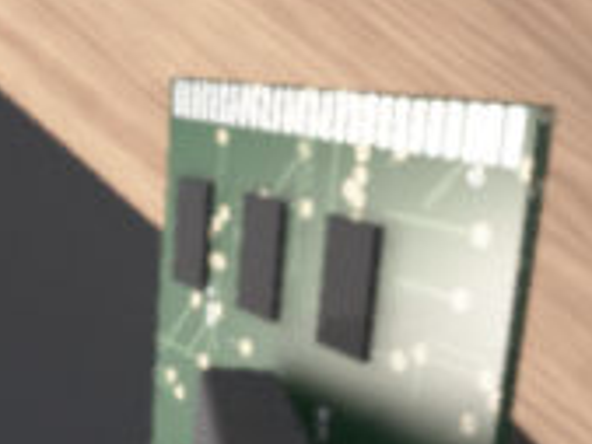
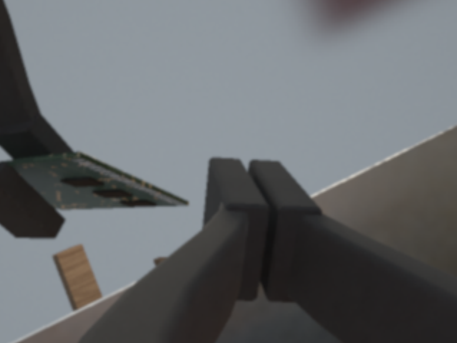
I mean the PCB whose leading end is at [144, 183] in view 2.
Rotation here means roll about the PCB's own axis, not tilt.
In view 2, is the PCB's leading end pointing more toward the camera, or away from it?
toward
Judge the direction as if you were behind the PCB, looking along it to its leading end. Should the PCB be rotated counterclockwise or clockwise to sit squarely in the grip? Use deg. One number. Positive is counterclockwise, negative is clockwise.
24
